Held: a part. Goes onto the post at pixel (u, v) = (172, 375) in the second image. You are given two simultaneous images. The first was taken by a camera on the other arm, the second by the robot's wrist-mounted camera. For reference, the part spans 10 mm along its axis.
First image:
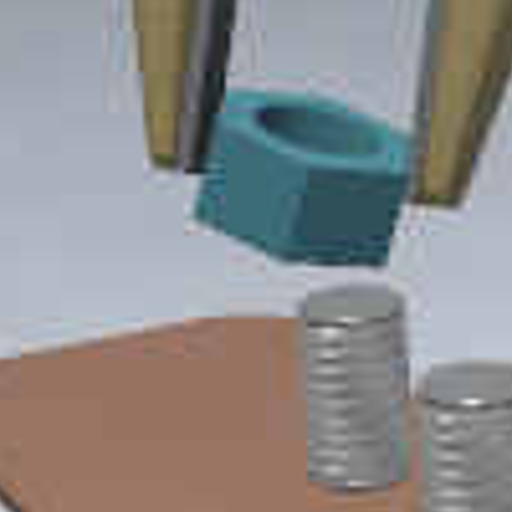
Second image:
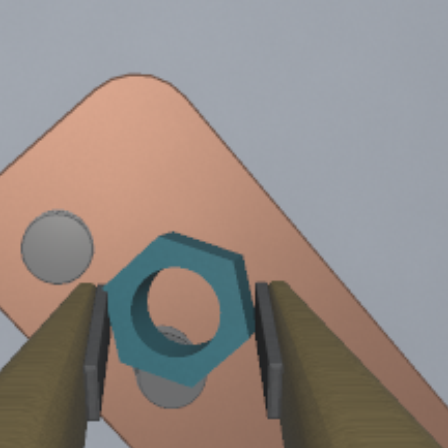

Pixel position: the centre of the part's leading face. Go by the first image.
[293, 224]
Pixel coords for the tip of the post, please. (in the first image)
[351, 301]
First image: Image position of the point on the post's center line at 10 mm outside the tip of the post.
[345, 210]
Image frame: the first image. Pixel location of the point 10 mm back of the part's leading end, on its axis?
[318, 132]
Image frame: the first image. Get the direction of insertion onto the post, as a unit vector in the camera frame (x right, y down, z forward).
[0.03, 0.94, 0.35]
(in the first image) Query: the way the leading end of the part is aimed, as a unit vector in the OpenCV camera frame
[-0.27, 0.89, 0.38]
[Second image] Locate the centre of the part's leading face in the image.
[189, 302]
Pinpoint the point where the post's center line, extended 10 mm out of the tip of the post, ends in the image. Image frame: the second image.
[178, 388]
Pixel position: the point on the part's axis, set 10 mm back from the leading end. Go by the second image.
[175, 312]
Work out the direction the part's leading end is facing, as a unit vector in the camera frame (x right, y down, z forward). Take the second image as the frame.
[0.19, -0.17, 0.97]
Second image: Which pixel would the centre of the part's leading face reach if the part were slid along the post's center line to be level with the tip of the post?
[180, 293]
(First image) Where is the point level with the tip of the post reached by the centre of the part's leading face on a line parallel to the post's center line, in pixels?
[301, 344]
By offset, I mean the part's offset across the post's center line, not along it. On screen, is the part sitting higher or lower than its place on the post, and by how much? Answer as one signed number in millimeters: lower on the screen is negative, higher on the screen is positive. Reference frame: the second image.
+13.7 mm
